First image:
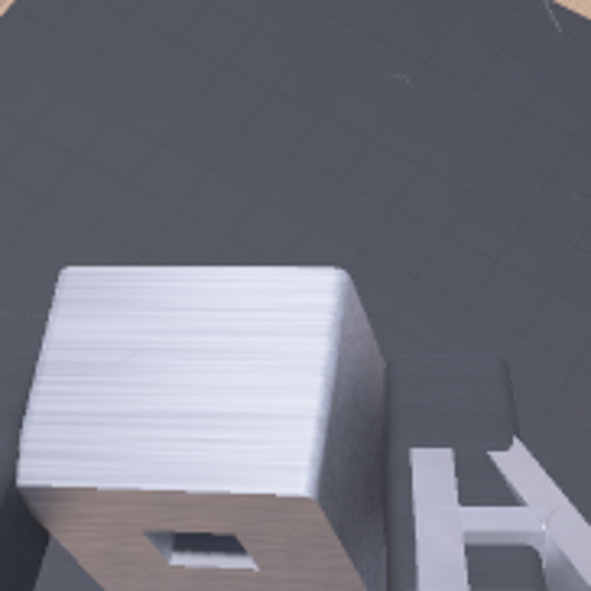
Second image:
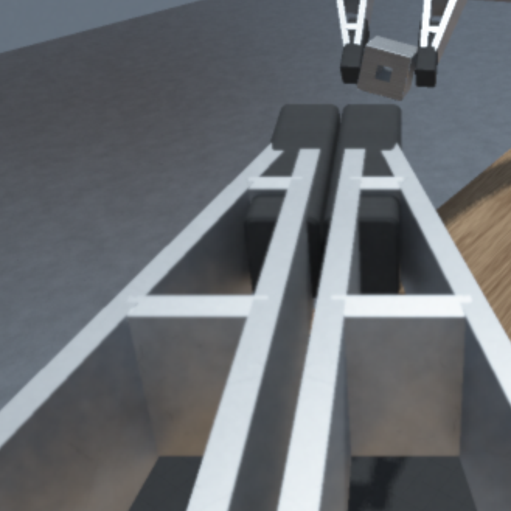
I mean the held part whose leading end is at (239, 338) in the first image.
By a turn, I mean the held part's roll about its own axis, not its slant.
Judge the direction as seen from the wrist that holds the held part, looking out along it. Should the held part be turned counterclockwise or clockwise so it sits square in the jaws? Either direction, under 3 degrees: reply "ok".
Clockwise

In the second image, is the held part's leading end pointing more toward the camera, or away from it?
Toward

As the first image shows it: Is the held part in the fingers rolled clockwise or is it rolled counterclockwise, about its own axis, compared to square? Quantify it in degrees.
Counterclockwise, 11 degrees
